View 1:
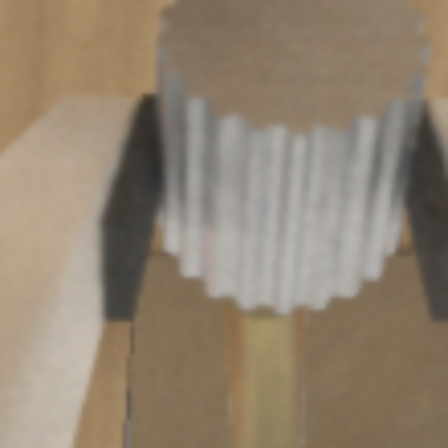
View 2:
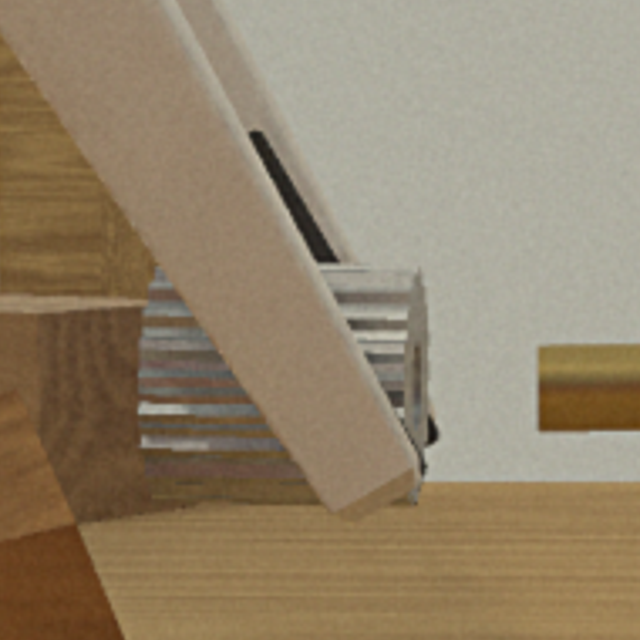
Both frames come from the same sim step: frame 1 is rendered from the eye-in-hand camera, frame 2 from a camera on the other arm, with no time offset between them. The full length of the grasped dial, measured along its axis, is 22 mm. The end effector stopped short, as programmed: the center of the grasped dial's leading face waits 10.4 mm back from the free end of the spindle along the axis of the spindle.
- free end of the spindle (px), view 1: [265, 287]
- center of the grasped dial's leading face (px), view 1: [279, 215]
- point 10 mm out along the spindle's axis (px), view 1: [263, 217]
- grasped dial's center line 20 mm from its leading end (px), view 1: [292, 52]
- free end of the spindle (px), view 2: [537, 388]
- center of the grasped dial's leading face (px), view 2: [416, 386]
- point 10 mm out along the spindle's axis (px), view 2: [421, 389]
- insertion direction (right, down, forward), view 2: [1.00, -0.01, 0.04]
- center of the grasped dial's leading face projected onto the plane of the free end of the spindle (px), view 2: [538, 385]
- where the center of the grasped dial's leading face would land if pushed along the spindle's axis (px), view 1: [279, 288]

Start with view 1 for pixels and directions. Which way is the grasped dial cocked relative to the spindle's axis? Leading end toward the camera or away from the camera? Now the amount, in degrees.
away, 1 degree

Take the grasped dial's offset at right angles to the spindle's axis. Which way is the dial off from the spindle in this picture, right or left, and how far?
Right, 1.3 mm

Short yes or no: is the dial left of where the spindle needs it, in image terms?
No

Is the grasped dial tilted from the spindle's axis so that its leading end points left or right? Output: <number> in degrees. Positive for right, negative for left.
-3

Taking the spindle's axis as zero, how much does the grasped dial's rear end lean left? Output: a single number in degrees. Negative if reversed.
-3

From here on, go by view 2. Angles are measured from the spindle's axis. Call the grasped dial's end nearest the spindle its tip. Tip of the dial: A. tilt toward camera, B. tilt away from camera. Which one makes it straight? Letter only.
B

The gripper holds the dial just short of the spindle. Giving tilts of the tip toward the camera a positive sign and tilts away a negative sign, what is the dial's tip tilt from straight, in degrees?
+3°
